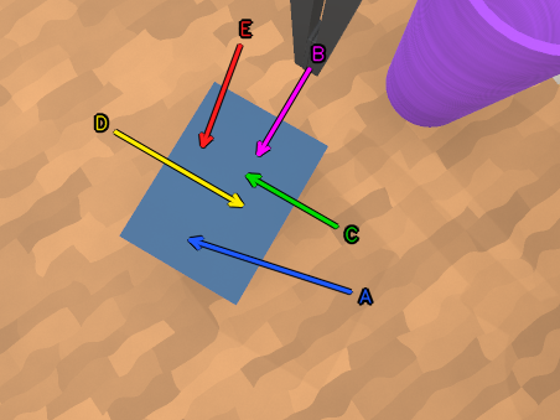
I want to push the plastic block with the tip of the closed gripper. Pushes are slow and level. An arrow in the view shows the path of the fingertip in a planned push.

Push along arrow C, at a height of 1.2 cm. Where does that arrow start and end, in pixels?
From (336, 226) to (248, 175)

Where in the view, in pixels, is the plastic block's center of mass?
(230, 197)

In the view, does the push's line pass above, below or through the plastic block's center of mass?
Above it

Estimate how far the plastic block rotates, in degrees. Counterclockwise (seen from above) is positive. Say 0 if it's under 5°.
26
